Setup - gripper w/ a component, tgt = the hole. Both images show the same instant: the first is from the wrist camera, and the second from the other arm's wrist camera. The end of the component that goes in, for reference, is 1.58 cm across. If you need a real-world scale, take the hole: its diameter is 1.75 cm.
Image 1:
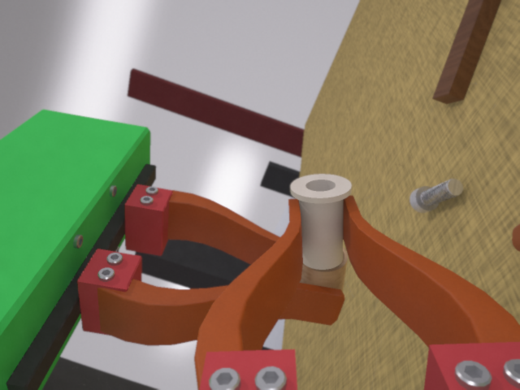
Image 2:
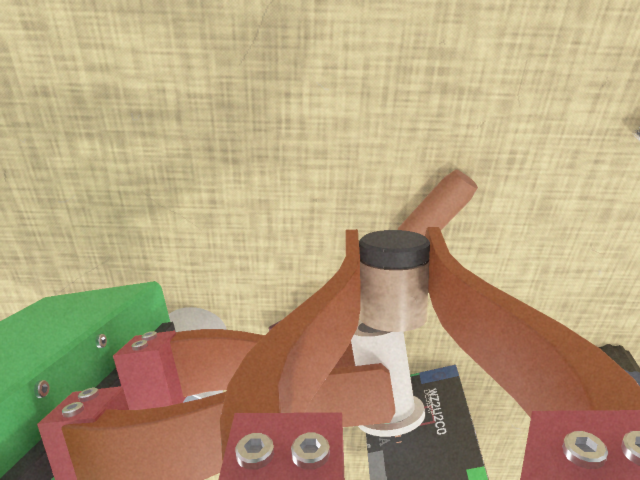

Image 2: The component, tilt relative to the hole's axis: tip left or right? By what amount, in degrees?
Left, 9°
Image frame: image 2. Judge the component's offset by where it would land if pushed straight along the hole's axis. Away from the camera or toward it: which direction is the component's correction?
Away from the camera.
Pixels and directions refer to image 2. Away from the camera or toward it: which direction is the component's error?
Toward the camera.
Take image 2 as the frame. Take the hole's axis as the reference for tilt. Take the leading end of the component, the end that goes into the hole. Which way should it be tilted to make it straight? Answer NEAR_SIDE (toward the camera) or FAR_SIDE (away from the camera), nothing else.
NEAR_SIDE
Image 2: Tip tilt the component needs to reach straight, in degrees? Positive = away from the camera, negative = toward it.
-4°
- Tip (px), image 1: (321,257)
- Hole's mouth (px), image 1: (322,254)
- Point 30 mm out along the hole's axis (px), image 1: (328,190)
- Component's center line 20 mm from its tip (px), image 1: (321,210)
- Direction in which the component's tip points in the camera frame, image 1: [0.08, 0.91, 0.41]
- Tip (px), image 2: (375,325)
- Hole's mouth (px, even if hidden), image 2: (393,316)
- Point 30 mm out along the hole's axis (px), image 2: (391,403)
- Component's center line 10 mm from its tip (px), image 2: (380,356)
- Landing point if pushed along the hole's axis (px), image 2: (375,317)
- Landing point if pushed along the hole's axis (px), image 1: (321,263)
